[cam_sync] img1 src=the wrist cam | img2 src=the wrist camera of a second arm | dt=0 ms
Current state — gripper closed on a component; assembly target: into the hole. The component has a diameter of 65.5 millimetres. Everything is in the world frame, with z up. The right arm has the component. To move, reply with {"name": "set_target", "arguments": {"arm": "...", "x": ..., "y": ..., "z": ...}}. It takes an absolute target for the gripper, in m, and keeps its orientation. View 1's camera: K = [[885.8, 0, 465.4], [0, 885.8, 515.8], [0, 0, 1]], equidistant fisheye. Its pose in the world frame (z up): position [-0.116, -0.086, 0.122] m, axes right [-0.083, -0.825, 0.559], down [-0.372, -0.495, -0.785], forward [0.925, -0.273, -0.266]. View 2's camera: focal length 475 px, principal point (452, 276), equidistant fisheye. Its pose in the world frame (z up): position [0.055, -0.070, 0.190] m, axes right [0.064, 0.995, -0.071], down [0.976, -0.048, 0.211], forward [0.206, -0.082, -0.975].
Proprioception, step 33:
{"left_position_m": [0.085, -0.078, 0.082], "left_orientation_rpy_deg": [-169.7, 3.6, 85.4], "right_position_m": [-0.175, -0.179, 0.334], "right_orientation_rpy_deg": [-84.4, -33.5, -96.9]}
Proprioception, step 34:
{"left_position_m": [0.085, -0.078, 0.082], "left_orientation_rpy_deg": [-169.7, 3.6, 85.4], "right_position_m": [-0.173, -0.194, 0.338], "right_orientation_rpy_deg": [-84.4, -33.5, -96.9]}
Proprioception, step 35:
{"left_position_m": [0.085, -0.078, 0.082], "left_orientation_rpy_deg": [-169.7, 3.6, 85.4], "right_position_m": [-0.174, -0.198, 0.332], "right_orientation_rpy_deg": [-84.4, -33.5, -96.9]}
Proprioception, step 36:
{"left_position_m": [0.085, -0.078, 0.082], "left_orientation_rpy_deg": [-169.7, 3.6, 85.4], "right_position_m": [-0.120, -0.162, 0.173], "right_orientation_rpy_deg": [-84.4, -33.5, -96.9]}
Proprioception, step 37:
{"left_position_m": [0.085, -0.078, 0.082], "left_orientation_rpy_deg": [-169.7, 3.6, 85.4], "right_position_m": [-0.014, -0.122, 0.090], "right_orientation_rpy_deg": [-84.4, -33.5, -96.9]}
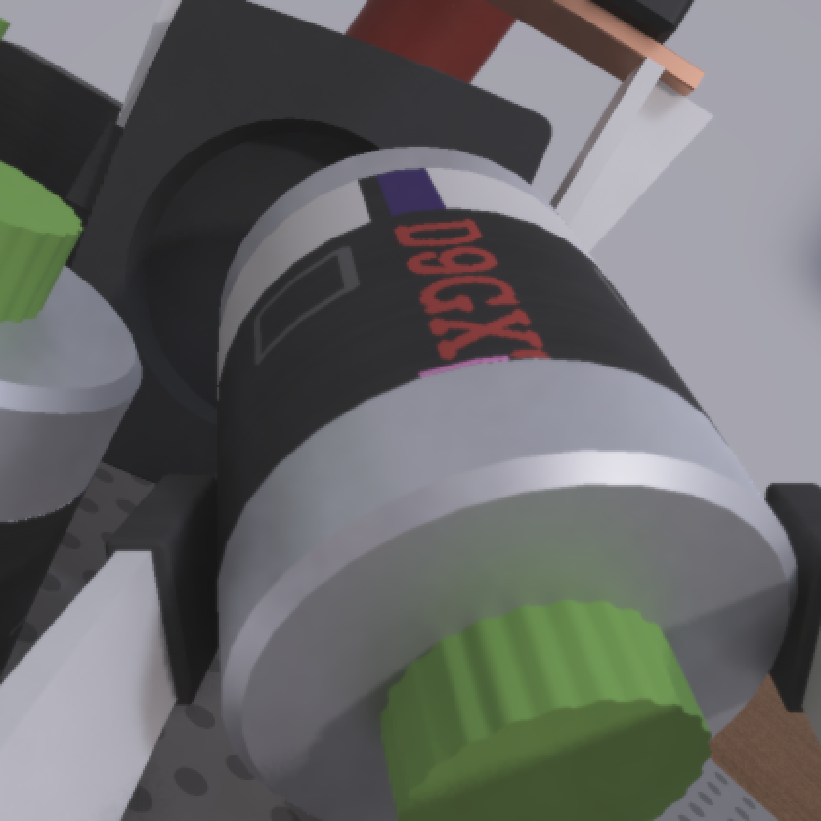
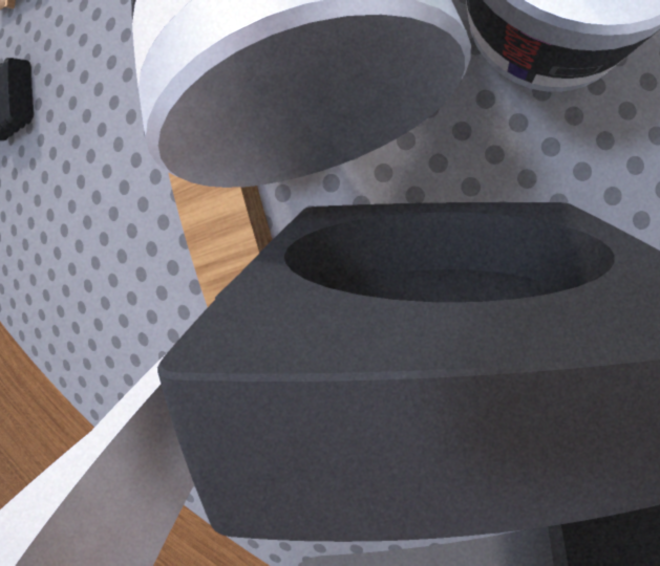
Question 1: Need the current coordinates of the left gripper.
[0.085, -0.078, 0.082]

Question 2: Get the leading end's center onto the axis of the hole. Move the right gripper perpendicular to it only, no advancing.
{"name": "set_target", "arguments": {"arm": "right", "x": -0.013, "y": -0.097, "z": 0.083}}

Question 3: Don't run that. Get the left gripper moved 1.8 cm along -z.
{"name": "set_target", "arguments": {"arm": "left", "x": 0.085, "y": -0.078, "z": 0.064}}
